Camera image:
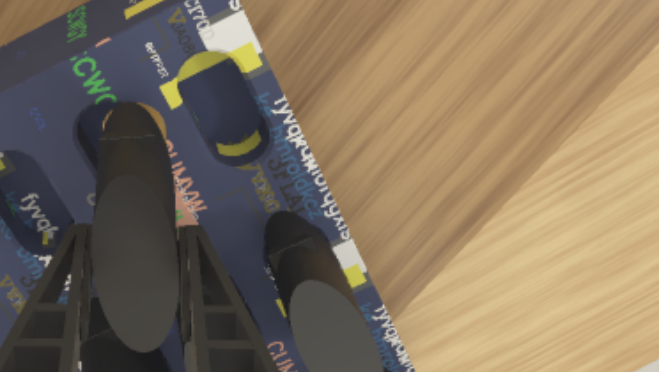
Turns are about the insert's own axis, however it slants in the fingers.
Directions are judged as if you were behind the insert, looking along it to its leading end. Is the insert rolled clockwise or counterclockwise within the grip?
Counterclockwise
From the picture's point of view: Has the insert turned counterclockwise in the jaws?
Yes
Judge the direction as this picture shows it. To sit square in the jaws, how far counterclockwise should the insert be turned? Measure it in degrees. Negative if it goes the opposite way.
-6
